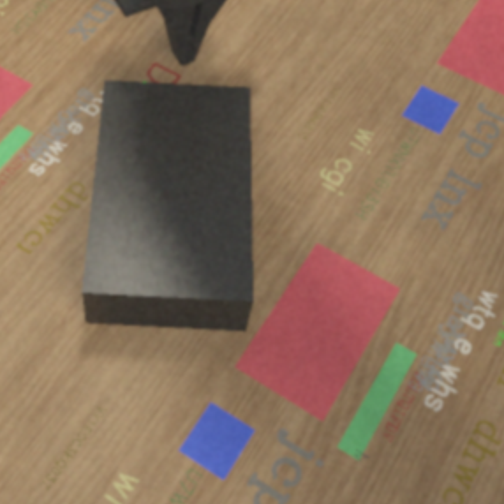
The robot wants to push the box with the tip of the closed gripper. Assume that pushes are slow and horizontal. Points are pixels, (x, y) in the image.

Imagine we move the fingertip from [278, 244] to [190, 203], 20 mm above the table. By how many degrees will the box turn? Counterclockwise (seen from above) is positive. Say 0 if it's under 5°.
0
